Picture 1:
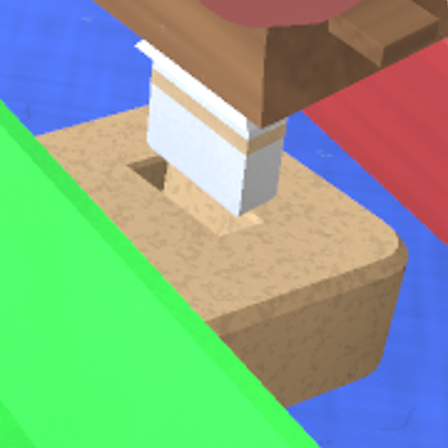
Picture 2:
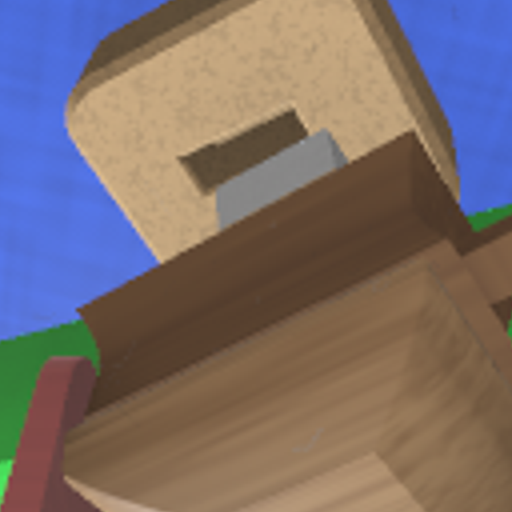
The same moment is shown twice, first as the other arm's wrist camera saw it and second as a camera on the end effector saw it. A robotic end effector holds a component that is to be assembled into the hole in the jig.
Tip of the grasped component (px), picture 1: (210, 172)
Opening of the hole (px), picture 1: (194, 192)
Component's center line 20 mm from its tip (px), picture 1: (224, 32)
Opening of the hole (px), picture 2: (246, 150)
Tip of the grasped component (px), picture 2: (281, 172)
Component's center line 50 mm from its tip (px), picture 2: (322, 471)
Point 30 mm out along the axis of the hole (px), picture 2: (221, 273)
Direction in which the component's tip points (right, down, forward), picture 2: [-0.06, -0.68, 0.73]
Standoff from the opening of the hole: 0.0060 m
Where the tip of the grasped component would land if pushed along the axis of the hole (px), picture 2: (284, 151)
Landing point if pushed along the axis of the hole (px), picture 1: (202, 215)
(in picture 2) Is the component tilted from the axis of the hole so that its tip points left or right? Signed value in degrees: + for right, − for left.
-9
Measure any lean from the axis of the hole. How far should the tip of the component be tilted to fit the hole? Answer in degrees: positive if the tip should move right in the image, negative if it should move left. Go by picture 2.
+9°
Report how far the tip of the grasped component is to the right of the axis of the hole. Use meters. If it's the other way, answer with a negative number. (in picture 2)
0.0050
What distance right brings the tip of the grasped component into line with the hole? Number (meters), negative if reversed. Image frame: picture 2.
-0.0050
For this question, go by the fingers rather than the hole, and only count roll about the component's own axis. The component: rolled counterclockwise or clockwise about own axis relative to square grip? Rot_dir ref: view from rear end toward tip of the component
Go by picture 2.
Counterclockwise
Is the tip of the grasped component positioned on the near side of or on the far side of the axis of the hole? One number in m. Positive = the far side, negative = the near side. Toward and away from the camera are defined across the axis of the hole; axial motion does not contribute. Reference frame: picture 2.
-0.0008
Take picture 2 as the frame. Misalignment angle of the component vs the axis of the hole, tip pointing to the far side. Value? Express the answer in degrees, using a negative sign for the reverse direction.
-5
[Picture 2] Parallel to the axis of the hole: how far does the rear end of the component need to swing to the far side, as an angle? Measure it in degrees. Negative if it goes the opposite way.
-5
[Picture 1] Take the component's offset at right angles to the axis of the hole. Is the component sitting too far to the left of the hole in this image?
No
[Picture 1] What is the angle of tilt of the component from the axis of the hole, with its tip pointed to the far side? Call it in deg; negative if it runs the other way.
10
